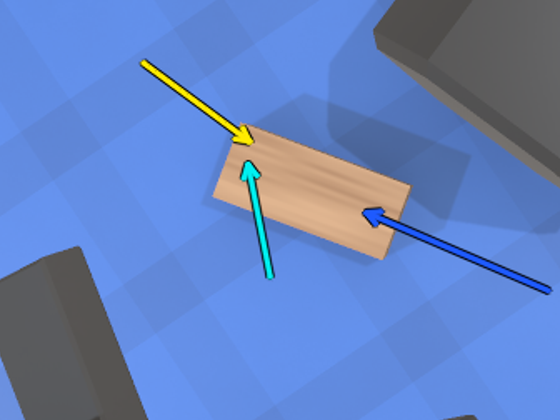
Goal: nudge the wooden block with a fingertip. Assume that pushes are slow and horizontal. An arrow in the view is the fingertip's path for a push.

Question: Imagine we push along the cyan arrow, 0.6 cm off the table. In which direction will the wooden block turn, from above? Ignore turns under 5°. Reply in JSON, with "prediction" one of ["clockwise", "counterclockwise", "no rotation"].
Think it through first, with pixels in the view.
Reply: The push goes from (270, 276) to (248, 164).
In the view, it goes mostly up.
The center of mass is at (315, 190).
The push's line passes left of the center of mass.
Pushing up, left of the center of mass, turns it clockwise.
Answer: {"prediction": "clockwise"}
